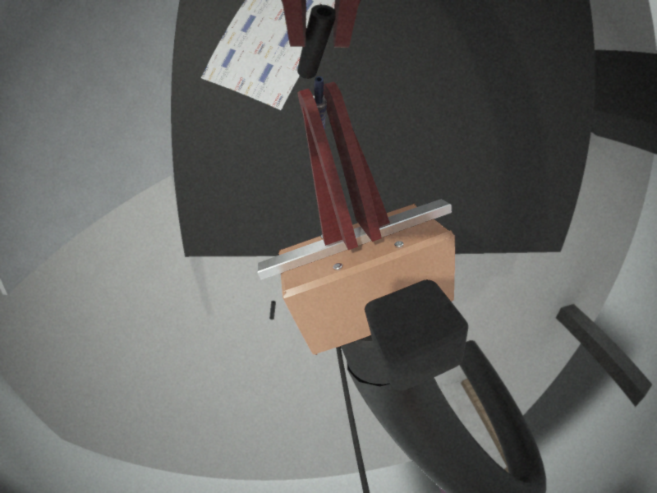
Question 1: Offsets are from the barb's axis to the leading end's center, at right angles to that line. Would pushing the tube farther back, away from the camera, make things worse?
Yes

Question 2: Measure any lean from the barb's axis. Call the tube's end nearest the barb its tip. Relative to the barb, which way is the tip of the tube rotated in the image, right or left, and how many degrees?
Left, 10 degrees

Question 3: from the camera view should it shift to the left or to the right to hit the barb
to the right

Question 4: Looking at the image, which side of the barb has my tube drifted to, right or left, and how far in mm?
Left, 5.0 mm
